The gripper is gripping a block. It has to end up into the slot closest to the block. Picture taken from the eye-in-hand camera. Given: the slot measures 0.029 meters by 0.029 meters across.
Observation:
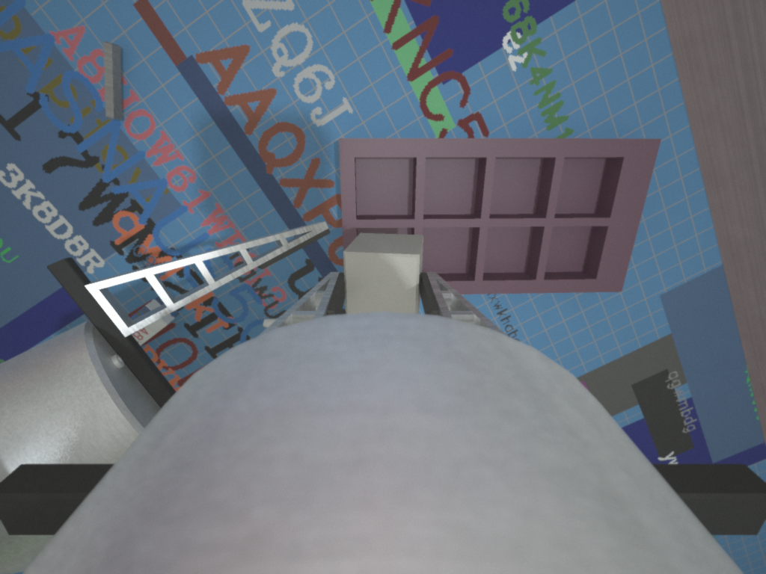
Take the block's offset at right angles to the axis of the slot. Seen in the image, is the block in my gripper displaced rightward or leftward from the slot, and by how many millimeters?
Rightward, 2.2 mm
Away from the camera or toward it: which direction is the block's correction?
Away from the camera.
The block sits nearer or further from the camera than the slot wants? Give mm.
Nearer, 3.5 mm.
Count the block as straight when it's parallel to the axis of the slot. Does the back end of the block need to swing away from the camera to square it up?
Yes
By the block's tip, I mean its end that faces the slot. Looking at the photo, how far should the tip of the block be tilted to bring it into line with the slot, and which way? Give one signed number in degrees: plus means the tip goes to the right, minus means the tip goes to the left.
-10°
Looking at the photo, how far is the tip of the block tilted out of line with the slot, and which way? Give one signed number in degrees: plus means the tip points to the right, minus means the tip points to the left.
10°
